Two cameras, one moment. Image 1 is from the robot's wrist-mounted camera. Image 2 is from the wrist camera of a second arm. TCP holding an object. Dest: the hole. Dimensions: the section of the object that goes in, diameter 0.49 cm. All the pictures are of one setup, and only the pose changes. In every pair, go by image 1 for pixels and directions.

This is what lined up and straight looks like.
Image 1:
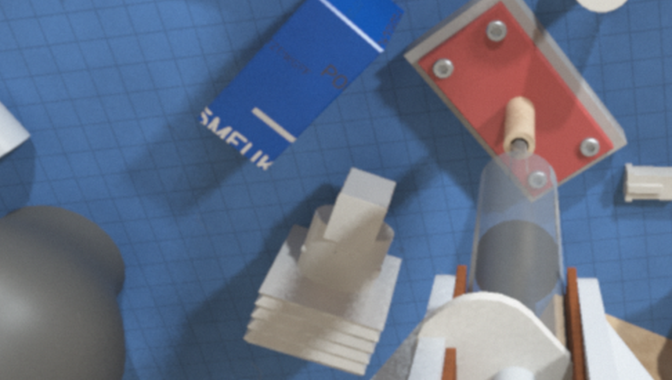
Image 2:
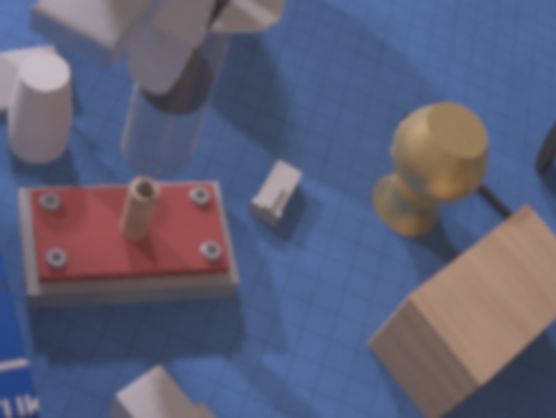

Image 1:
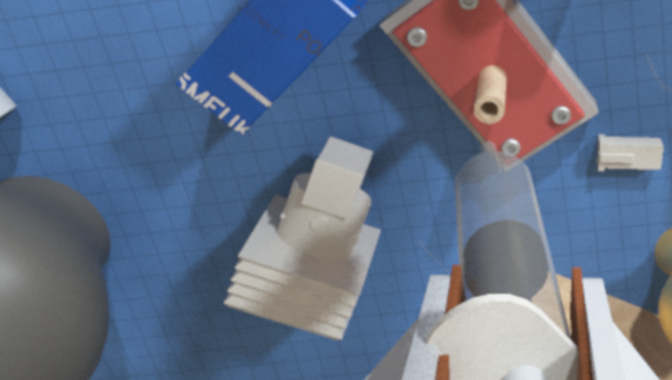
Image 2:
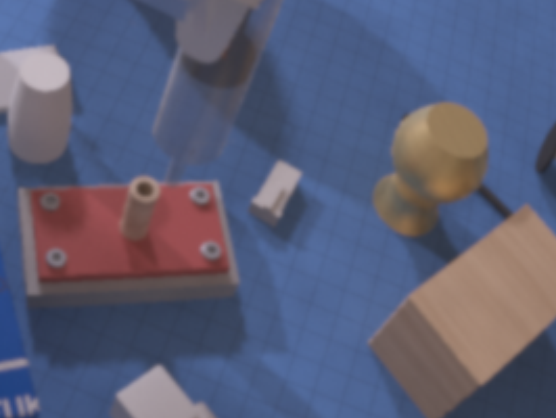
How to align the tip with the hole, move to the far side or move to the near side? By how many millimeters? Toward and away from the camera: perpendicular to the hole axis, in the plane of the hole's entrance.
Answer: Near side, 7 mm

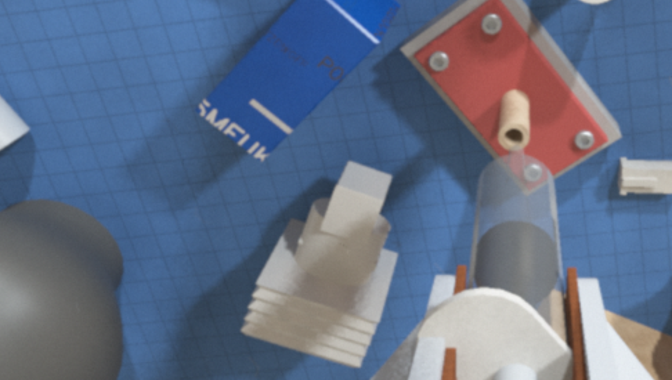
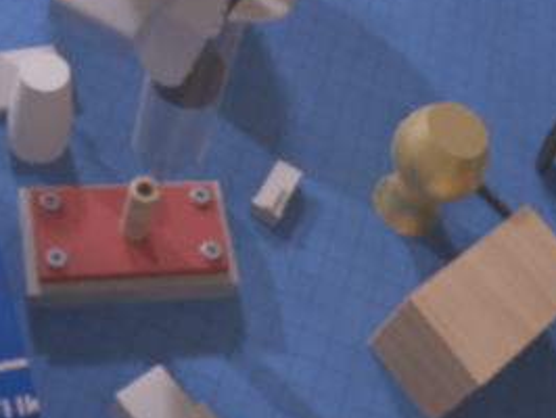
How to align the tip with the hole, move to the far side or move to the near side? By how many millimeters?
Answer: Near side, 3 mm
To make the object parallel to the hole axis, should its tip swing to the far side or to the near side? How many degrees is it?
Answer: Near side, 1°

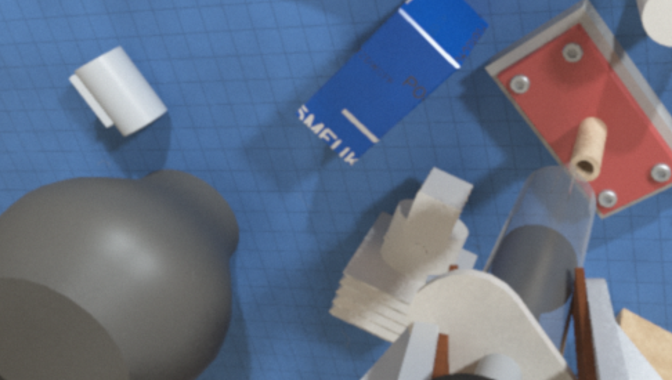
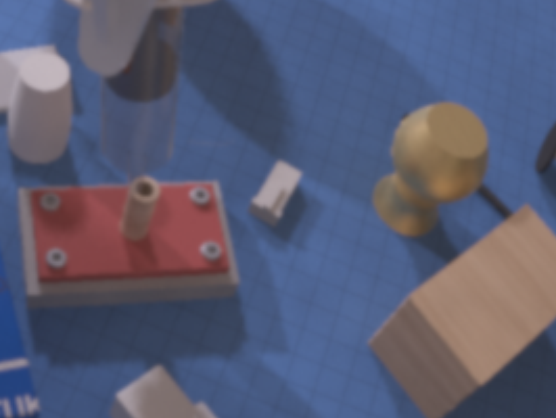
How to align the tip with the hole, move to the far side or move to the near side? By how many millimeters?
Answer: Far side, 1 mm
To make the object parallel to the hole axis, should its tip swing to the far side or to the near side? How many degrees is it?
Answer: Near side, 7°

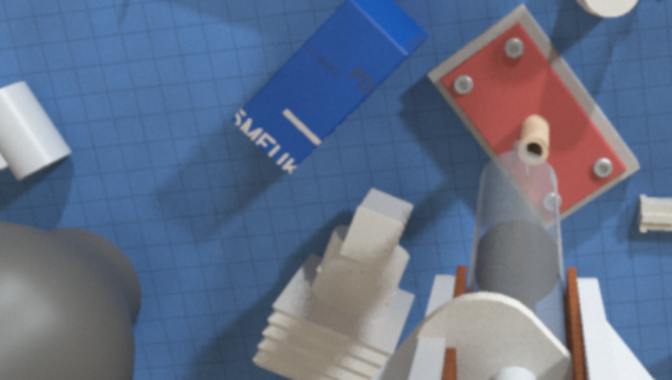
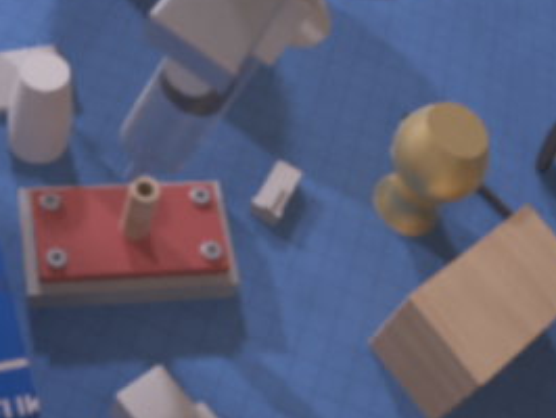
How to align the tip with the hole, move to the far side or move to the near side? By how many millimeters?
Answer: Far side, 3 mm
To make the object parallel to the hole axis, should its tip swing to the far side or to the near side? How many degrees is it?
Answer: Far side, 11°

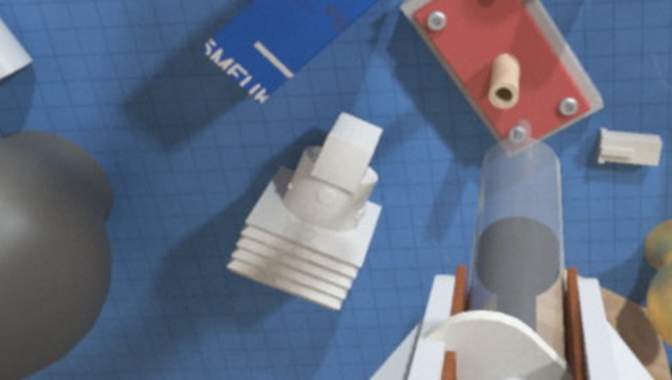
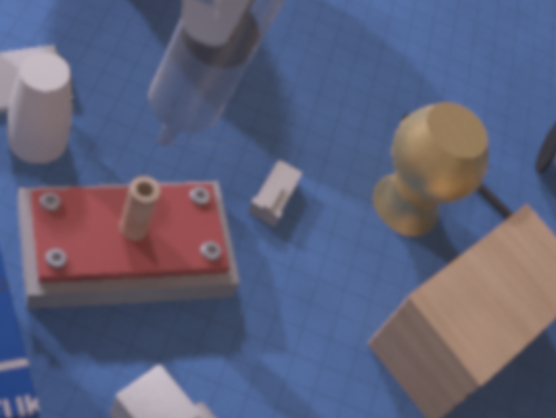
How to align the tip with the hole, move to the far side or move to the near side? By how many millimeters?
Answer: 0 mm
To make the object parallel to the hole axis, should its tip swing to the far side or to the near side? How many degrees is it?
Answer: Far side, 7°
